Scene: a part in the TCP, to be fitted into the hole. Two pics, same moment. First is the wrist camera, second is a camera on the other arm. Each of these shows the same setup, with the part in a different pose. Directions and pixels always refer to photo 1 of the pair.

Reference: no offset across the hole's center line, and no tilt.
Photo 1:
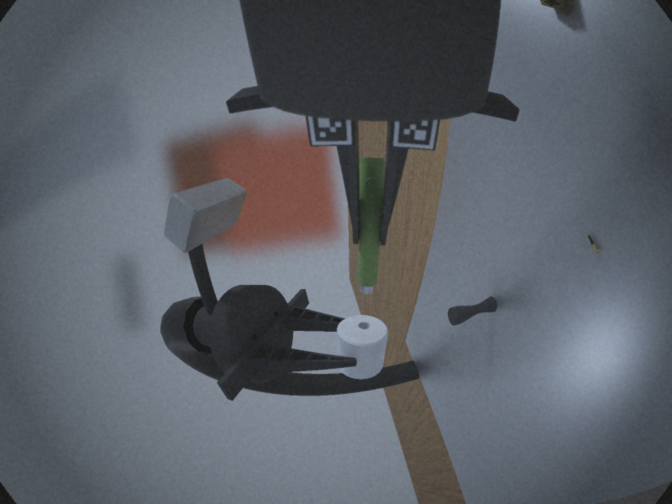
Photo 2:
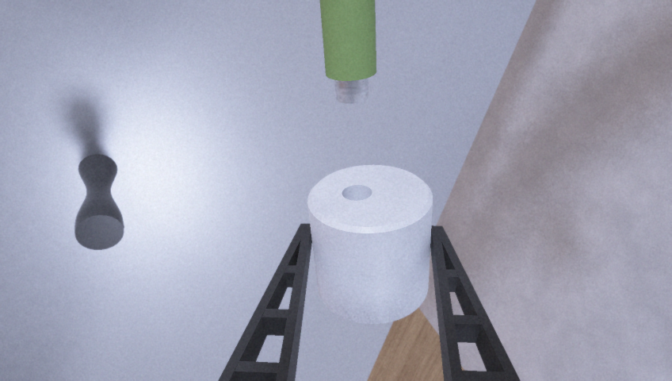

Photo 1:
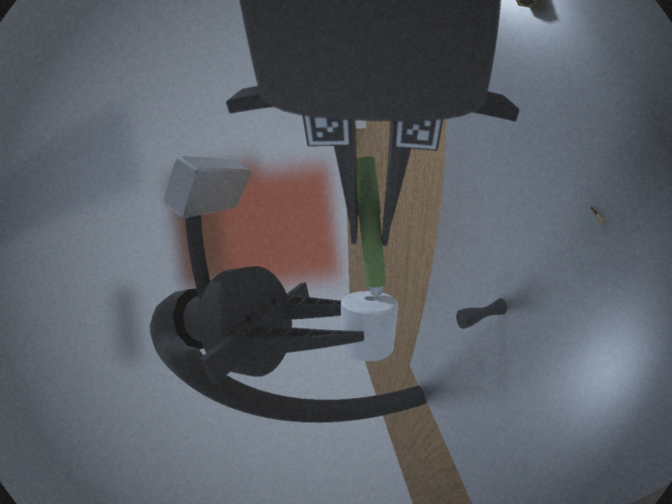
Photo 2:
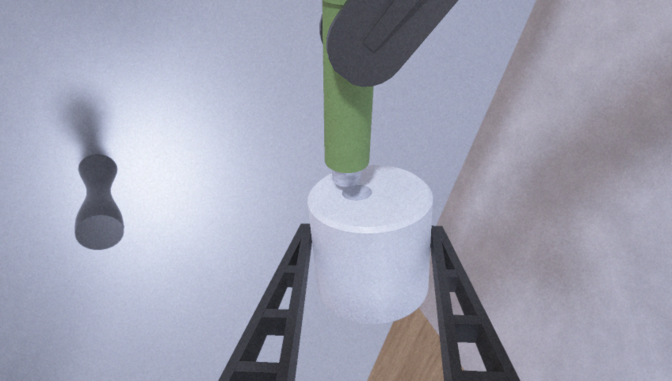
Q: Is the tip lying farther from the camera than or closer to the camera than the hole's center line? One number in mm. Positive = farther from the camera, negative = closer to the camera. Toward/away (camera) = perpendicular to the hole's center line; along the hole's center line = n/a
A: 2

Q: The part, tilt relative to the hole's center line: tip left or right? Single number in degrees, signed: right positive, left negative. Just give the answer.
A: 7

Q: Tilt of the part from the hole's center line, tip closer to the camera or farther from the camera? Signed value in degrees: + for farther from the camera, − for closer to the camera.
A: 3
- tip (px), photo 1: (376, 293)
